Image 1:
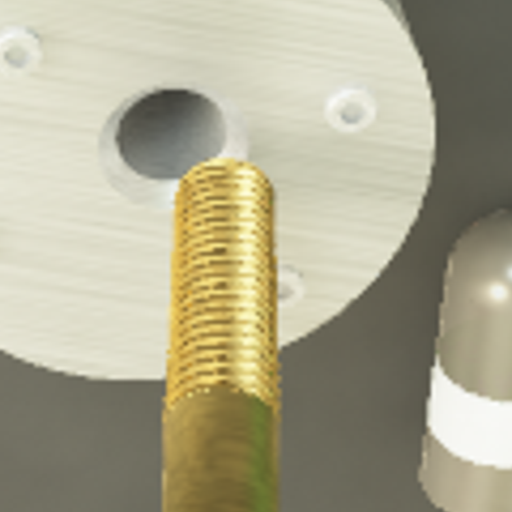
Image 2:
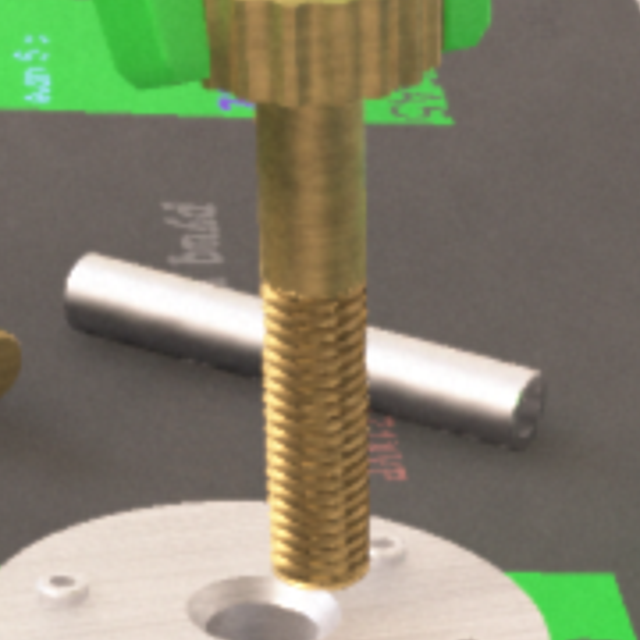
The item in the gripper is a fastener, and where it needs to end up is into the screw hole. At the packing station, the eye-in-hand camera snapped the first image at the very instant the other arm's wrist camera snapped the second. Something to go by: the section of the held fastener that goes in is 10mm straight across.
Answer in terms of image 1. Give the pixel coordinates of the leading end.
(224, 195)
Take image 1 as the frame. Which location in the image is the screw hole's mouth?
(173, 147)
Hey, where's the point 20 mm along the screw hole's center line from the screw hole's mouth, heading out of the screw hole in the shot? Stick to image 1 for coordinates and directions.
(194, 269)
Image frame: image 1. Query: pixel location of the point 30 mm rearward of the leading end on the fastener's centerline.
(221, 408)
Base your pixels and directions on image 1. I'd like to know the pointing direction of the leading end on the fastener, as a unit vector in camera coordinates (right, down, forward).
[0.12, -0.68, 0.73]
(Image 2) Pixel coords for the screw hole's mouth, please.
(263, 611)
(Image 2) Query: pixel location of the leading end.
(320, 566)
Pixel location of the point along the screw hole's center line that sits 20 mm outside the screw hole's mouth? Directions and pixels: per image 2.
(273, 424)
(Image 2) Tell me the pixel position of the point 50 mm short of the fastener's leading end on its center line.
(309, 94)
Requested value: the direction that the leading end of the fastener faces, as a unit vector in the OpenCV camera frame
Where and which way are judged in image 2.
[-0.03, 0.81, 0.59]
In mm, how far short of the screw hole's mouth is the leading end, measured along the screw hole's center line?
5 mm
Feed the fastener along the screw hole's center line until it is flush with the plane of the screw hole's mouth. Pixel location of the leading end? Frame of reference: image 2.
(318, 611)
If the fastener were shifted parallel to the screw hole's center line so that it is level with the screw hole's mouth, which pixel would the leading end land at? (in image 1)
(218, 166)
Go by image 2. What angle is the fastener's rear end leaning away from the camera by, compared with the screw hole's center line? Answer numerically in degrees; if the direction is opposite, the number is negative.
-6
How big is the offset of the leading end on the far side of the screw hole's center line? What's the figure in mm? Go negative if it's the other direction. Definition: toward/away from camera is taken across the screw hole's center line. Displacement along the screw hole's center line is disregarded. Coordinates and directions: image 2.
1
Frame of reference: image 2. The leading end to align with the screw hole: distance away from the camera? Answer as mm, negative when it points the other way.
-1
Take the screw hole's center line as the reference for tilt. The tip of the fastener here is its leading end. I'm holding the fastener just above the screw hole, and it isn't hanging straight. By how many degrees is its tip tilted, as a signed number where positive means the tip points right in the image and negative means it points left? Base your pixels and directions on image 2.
4°
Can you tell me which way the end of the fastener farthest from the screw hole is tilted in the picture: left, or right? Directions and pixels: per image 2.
Left
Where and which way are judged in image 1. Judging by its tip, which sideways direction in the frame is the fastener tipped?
Right
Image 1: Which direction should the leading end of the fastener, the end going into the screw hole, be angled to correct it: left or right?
left
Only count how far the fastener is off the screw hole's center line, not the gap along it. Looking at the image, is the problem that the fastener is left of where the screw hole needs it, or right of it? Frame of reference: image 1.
It's right of it.
